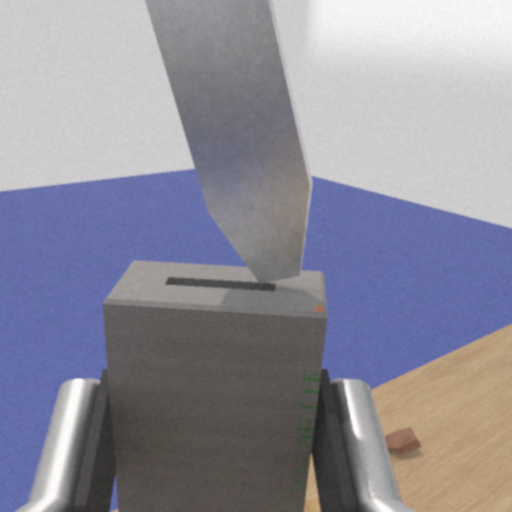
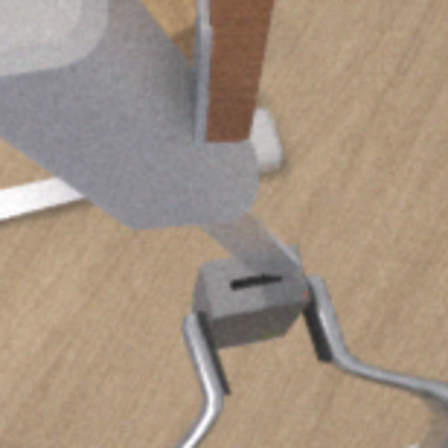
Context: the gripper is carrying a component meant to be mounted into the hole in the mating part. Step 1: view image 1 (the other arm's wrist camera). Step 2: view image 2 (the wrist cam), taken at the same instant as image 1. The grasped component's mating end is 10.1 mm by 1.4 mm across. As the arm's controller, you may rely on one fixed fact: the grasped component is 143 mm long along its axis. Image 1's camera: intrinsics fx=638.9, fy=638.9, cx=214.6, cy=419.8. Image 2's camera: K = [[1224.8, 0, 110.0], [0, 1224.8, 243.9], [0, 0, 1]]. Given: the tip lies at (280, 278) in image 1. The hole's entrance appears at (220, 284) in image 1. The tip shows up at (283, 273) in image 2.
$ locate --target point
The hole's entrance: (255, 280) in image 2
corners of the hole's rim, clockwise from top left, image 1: (168, 276), (276, 283), (275, 291), (164, 284)
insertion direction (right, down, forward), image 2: [0.01, 0.24, 0.97]
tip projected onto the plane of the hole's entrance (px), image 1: (279, 286)

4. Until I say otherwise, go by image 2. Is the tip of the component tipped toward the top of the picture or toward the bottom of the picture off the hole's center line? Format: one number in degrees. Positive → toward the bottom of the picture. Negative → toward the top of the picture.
-0.9
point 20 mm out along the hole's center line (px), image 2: (266, 258)

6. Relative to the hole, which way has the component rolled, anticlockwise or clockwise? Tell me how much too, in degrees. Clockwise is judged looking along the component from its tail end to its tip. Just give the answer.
clockwise, 10.8 deg

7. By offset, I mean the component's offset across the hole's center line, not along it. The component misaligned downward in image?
No

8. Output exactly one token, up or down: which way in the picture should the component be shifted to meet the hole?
down
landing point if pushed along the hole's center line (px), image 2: (282, 274)
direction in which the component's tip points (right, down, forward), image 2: [0.34, 0.21, 0.92]
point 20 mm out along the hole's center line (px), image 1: (227, 53)
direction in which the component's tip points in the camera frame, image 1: [0.29, 0.85, 0.43]
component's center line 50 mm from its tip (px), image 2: (223, 217)
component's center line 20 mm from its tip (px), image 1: (222, 56)
